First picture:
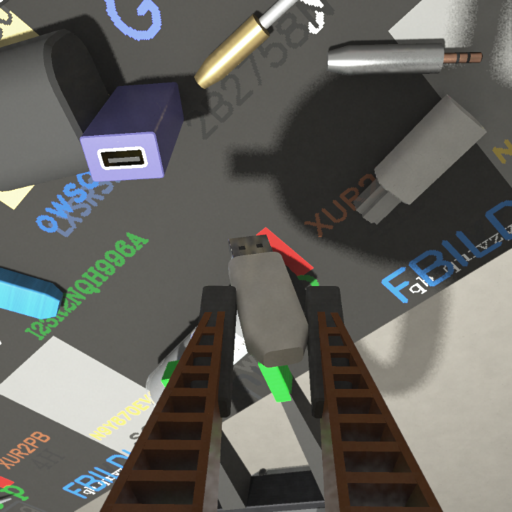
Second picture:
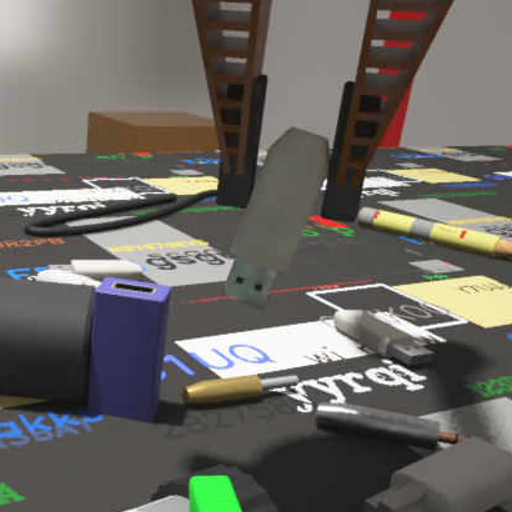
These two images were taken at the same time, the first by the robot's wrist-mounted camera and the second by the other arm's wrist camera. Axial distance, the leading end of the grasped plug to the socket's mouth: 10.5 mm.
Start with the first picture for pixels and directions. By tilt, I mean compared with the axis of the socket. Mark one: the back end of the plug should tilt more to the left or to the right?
left
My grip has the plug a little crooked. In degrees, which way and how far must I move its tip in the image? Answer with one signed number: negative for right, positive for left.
-12°
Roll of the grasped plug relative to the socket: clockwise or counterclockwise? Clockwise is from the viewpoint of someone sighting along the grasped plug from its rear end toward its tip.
Clockwise
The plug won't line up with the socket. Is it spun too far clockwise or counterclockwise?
It's spun 4° too far clockwise.
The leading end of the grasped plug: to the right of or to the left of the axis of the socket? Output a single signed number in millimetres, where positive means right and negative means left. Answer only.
42.5
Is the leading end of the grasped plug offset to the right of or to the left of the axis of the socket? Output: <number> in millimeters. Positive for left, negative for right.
-42.5
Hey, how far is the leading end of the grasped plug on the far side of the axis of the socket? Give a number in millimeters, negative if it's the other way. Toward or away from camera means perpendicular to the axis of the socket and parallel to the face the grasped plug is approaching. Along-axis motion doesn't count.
10.7
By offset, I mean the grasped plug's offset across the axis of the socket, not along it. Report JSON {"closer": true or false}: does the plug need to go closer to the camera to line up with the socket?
{"closer": true}
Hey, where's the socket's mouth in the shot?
(122, 158)
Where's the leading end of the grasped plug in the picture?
(247, 241)
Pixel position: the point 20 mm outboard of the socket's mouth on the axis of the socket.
(104, 192)
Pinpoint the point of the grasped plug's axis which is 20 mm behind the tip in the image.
(260, 283)
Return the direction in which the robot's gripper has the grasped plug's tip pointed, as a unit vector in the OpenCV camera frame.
[-0.20, -0.59, 0.78]
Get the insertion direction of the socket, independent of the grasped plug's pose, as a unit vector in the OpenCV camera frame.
[0.02, -0.60, 0.80]
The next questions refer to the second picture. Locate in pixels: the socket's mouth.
(133, 288)
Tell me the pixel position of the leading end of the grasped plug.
(242, 299)
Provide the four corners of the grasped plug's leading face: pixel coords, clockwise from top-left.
(223, 289), (264, 305), (262, 310), (220, 294)
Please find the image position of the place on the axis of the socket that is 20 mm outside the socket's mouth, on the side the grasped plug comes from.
(138, 228)
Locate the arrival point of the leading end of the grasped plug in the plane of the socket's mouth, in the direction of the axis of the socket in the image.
(237, 334)
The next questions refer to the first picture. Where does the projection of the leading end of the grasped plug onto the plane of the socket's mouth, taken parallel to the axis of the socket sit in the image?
(248, 222)
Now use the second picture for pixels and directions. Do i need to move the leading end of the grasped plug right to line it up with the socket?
No
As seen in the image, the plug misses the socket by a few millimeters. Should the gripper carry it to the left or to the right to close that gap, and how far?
To the left, 32.5 mm
